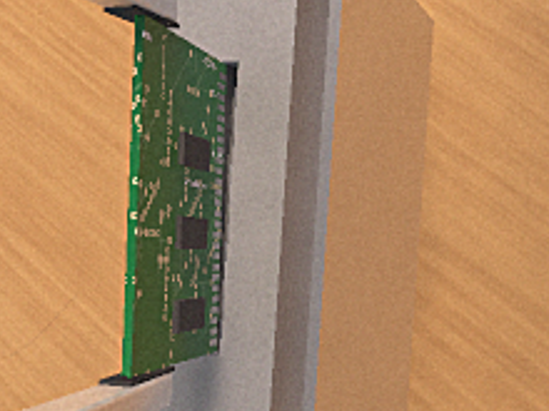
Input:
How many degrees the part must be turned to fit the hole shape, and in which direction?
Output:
3° clockwise

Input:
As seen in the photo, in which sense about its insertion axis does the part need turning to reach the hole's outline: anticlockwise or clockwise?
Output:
clockwise

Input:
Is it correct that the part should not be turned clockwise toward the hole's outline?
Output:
No

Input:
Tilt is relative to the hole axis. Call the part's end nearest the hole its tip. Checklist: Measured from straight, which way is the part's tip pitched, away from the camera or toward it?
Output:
The tip is pitched 3° away from the camera.

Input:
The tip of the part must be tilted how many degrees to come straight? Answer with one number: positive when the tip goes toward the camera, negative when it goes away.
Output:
+3°

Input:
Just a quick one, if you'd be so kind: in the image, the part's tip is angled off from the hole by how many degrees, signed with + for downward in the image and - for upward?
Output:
+3°

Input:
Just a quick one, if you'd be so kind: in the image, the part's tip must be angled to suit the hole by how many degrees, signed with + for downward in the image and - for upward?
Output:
-3°

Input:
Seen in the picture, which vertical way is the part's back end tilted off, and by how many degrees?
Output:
Up, 3°
